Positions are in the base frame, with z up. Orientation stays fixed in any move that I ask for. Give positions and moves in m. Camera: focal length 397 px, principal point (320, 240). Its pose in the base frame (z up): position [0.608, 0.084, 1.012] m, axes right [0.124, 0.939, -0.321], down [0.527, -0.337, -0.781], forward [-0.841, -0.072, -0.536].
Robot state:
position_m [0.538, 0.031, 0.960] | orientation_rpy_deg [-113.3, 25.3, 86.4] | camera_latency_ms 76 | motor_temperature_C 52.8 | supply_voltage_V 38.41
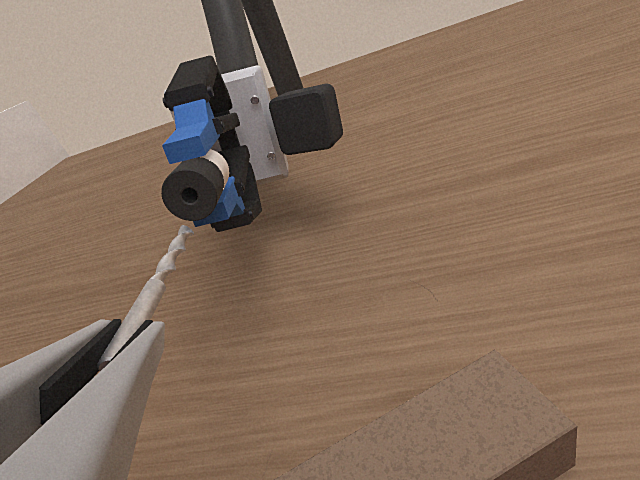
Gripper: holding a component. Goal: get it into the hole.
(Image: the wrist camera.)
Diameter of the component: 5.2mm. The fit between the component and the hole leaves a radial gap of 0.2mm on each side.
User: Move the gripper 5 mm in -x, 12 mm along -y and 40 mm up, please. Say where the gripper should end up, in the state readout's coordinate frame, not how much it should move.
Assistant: [0.533, 0.019, 1.000]
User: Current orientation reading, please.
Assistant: [-113.3, 25.3, 86.4]
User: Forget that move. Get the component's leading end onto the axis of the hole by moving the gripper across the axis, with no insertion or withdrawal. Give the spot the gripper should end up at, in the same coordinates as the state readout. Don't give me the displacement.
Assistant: [0.537, 0.036, 0.970]
